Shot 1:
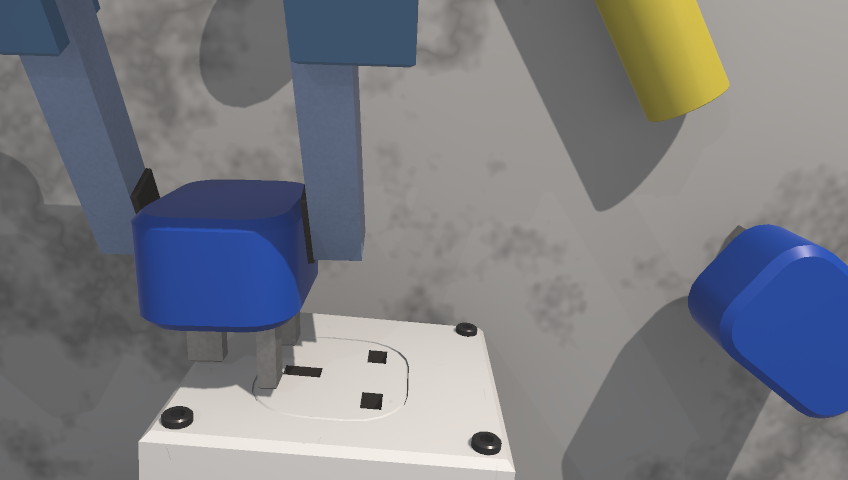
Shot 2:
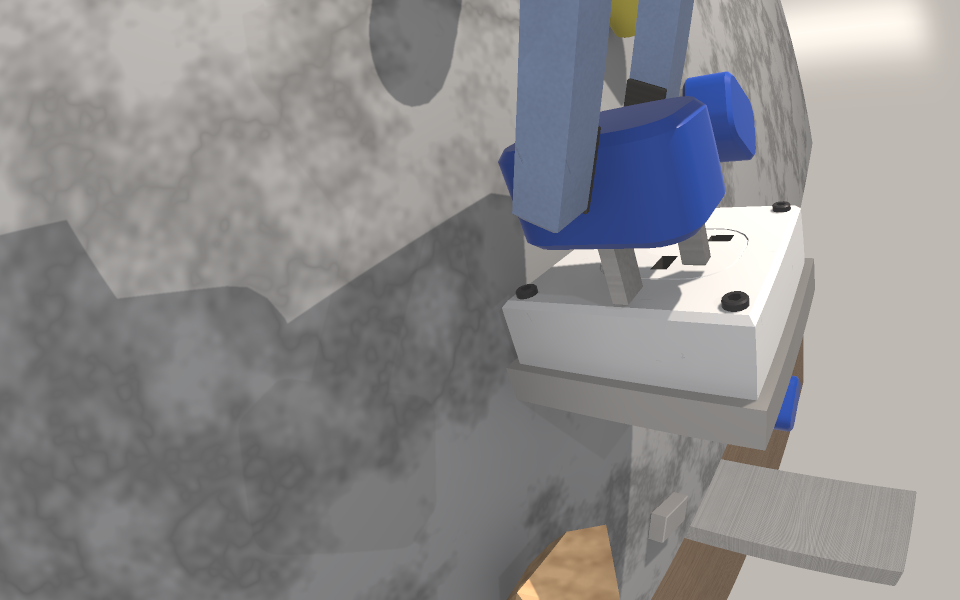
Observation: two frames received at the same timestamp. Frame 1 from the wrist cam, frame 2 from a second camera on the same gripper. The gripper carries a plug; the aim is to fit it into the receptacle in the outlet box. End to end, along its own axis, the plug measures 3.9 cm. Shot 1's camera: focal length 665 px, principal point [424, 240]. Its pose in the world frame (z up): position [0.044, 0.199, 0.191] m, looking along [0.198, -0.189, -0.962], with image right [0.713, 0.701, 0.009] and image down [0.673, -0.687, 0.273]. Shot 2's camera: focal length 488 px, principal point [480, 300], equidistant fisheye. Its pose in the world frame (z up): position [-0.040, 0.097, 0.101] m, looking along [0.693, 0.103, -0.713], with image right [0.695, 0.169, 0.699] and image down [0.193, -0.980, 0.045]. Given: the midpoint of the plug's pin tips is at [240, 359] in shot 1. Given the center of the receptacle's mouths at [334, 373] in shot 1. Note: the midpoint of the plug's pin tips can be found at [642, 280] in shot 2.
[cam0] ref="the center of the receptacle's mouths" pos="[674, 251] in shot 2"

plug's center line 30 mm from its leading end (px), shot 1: [234, 236]
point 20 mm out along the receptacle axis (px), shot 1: [340, 294]
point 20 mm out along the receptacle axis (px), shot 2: [660, 181]
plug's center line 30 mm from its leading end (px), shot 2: [609, 160]
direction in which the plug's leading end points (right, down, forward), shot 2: [0.35, 0.85, 0.39]
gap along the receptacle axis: 1.8 mm
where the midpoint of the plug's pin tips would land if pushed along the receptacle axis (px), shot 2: [643, 287]
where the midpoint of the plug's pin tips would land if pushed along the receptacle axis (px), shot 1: [240, 366]
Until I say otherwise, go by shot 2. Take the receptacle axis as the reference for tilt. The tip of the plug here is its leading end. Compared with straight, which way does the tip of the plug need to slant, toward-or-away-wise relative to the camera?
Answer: Toward the camera
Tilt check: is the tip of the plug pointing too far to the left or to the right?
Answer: right
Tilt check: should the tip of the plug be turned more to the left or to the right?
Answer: left
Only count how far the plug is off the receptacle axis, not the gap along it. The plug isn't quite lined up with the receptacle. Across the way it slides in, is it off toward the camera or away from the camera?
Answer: toward
